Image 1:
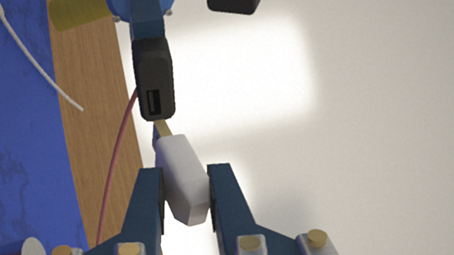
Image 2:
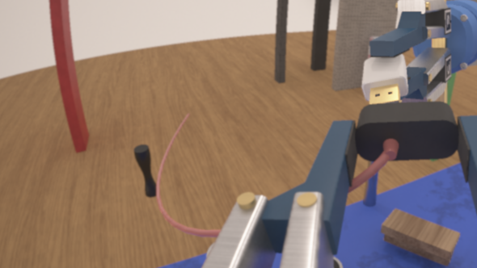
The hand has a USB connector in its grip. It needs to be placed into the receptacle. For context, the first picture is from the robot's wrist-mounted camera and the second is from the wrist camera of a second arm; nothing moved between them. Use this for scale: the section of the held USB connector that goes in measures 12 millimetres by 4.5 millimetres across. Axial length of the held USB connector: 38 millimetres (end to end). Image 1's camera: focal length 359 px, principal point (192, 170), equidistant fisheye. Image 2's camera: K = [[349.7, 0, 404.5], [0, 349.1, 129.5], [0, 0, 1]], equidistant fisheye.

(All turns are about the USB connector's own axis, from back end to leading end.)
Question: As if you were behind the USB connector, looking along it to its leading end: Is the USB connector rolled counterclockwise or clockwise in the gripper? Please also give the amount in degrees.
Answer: 9° clockwise

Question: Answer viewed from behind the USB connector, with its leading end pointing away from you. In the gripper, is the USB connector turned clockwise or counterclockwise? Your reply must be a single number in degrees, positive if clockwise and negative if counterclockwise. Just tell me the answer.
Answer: 9
